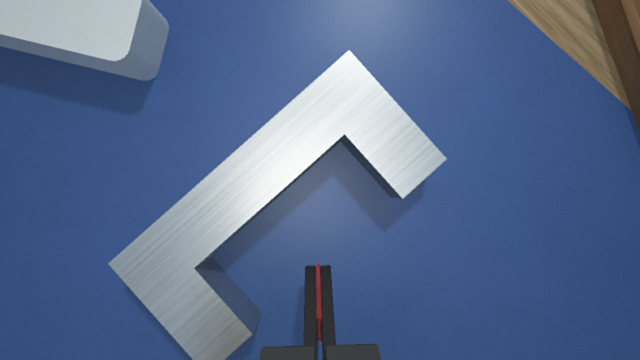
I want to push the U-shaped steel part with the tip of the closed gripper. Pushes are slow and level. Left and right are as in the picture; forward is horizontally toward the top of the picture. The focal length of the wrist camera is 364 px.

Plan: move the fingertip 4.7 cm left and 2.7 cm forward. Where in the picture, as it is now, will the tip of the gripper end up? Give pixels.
(191, 201)

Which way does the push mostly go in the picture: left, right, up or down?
left

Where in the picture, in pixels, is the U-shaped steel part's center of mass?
(270, 196)

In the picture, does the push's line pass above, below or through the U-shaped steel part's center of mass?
Below it

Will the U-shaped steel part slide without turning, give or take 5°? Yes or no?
No
